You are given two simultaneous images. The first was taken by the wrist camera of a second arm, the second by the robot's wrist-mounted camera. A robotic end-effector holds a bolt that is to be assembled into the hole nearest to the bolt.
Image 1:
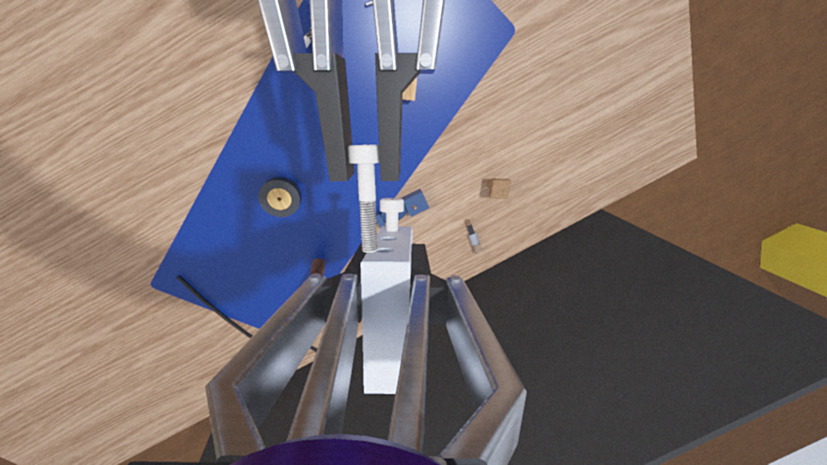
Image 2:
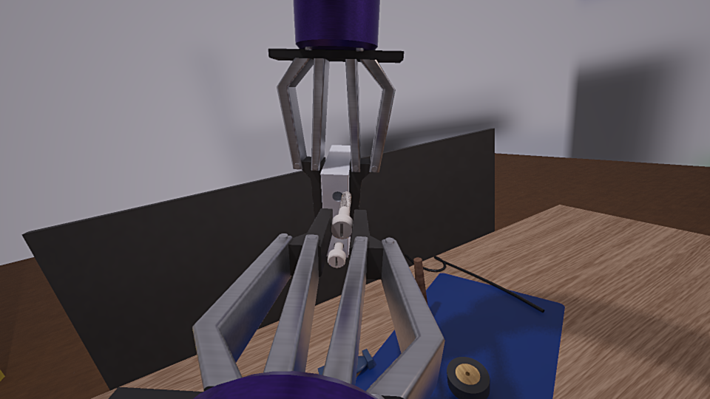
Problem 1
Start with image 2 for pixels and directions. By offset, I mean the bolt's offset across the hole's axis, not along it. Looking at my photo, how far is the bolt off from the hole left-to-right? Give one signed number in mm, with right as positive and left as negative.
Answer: +6.9 mm

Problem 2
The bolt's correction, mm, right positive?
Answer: -6.9 mm

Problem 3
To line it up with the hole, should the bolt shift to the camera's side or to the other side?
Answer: the other side

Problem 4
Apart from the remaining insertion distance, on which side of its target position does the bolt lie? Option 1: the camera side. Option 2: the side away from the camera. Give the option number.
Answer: 1

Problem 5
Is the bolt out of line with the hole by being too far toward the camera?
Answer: Yes

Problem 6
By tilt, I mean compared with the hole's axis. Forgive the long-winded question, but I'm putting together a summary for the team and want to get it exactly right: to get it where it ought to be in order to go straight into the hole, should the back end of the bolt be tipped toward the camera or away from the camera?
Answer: Away

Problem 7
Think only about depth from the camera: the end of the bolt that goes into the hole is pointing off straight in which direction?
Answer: Away from the camera

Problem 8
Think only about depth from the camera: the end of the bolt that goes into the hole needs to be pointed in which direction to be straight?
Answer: Toward the camera
